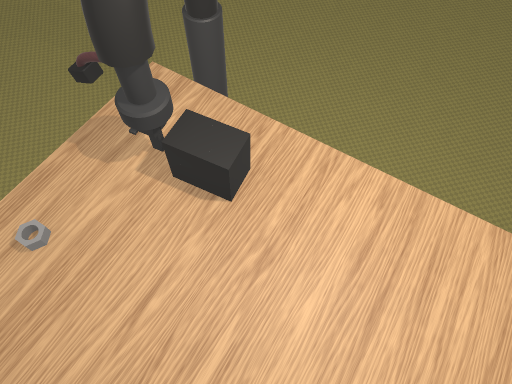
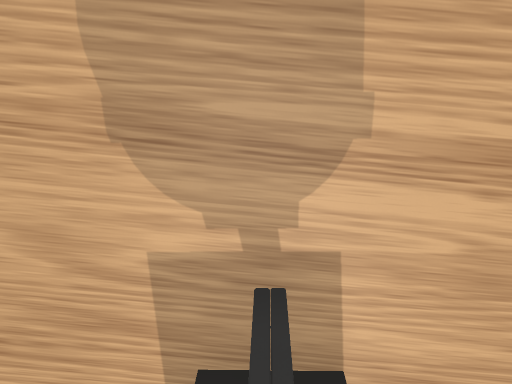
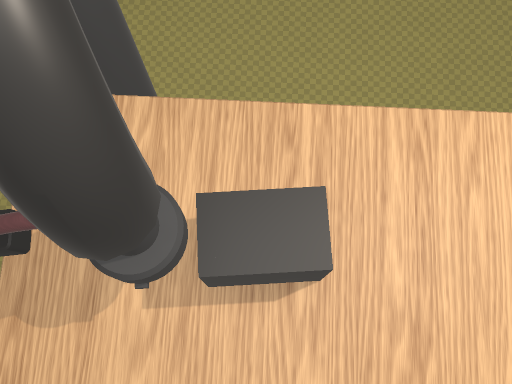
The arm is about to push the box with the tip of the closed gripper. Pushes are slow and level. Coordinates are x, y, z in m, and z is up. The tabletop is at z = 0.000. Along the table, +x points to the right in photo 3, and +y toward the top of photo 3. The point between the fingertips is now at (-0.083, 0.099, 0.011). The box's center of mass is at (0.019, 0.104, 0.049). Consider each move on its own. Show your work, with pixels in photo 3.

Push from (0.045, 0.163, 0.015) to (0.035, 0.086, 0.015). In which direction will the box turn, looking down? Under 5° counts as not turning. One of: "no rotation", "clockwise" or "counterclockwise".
Center of mass: (262, 240)
Path: (288, 188) to (279, 264)
Looking along the push, its line passes 0.019 m left of the center of mass.
Pushing on the left turns it clockwise.
Answer: clockwise

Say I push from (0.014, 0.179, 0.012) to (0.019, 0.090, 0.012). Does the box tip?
Center of mass: (262, 240)
Path: (258, 174) to (263, 260)
The push is 0.012 m up, and the edge of the base is 0.036 m past the center of mass.
Tipping takes table friction over about 3.0, and most tables have less.
Answer: No.

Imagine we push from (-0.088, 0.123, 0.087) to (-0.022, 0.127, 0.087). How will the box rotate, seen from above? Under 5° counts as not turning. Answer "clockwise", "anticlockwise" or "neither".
Center of mass: (262, 240)
Path: (140, 211) to (216, 207)
Looking along the push, its line passes 0.025 m left of the center of mass.
Pushing on the left turns it clockwise.
Answer: clockwise

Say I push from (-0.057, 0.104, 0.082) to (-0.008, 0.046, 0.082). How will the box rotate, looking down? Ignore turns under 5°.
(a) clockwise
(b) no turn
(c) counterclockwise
Center of mass: (262, 240)
Path: (176, 234) to (232, 302)
Looking along the push, its line passes 0.058 m right of the center of mass.
Pushing on the right turns it counterclockwise.
Answer: c
